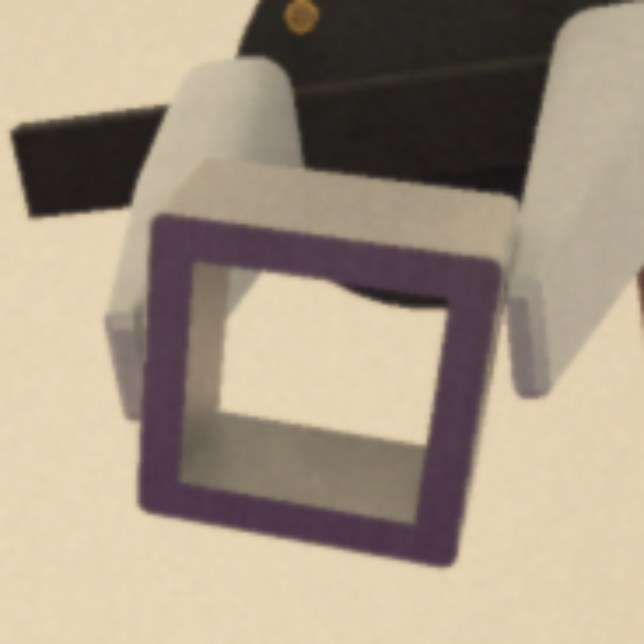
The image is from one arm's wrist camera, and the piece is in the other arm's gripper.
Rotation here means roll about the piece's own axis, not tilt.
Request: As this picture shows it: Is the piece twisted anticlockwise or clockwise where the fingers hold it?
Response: Clockwise

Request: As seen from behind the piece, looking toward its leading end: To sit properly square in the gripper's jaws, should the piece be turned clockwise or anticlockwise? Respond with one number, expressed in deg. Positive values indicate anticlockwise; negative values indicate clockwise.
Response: -14

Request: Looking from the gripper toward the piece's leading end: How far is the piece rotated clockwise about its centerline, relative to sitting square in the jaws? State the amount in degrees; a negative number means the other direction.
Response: -14
